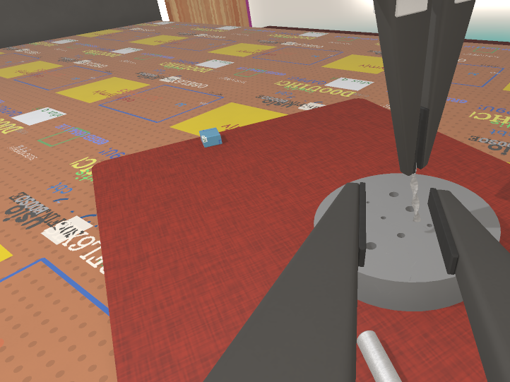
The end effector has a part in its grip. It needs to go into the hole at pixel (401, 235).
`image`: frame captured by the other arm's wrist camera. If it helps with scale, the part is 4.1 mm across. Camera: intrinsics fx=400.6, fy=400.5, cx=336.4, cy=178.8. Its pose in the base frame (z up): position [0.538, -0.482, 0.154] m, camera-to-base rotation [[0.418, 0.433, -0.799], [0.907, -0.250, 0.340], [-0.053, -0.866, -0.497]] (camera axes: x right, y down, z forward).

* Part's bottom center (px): (416, 221)
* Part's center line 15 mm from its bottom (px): (414, 195)
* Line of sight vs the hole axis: 52°
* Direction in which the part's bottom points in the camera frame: [0.14, 0.92, 0.37]
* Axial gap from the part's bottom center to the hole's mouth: 9 mm
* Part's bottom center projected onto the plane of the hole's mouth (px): (416, 234)
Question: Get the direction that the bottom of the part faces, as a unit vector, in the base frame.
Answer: [0.16, 0.03, -0.99]
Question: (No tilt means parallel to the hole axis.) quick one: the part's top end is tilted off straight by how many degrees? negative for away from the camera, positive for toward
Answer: -7°
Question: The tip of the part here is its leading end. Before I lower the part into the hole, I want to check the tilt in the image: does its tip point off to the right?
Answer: Yes
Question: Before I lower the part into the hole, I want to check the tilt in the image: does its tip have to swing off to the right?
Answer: No
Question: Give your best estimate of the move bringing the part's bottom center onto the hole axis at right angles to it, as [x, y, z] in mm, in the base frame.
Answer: [-3.1, -7.5, 0.0]
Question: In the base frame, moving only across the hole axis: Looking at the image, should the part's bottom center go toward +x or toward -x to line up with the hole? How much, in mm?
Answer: 3 mm -x
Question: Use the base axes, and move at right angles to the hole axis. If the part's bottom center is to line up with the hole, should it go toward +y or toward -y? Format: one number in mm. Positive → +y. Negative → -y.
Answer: -8
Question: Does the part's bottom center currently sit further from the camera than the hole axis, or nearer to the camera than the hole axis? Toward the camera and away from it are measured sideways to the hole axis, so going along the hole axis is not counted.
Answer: Further
